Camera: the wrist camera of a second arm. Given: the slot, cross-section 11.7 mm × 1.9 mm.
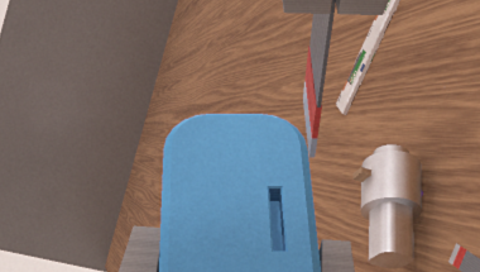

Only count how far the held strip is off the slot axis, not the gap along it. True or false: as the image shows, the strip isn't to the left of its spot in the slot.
True

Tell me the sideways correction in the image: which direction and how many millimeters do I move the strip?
Left, 3 mm

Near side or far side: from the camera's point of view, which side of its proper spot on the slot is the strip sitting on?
Far side

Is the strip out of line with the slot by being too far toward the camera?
No

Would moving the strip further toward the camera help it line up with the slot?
Yes
